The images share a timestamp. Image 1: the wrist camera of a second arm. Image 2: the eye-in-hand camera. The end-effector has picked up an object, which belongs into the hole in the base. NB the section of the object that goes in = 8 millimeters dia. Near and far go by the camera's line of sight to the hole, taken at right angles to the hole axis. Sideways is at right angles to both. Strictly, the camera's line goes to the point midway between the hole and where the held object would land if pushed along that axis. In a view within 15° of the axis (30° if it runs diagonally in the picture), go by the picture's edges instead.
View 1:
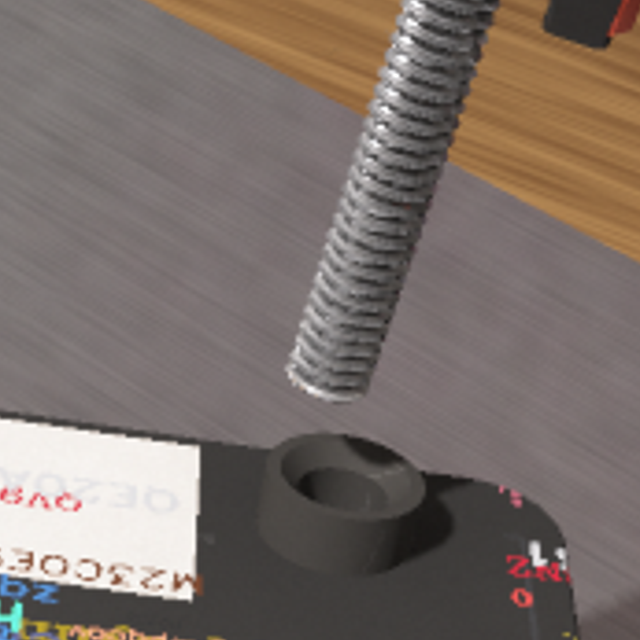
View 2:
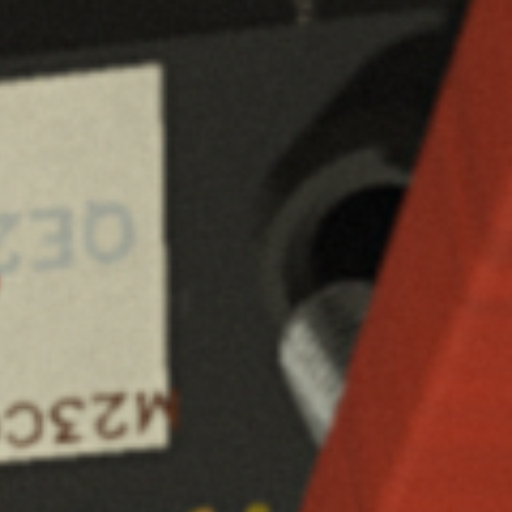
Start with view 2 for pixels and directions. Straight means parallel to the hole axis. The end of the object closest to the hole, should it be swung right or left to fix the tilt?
It should be swung right.

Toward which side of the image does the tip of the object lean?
Left

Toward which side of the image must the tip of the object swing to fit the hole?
Right

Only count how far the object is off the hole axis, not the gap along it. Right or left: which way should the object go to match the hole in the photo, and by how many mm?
Right, 4 mm

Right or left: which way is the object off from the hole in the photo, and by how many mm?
Left, 4 mm

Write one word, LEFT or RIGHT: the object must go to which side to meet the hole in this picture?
RIGHT
